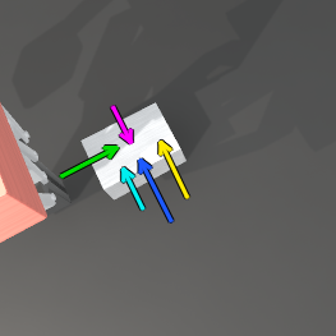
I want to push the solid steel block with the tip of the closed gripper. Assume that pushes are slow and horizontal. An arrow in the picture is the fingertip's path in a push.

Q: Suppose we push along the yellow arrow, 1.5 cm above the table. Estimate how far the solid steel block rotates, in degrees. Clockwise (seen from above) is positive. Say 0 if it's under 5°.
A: -29
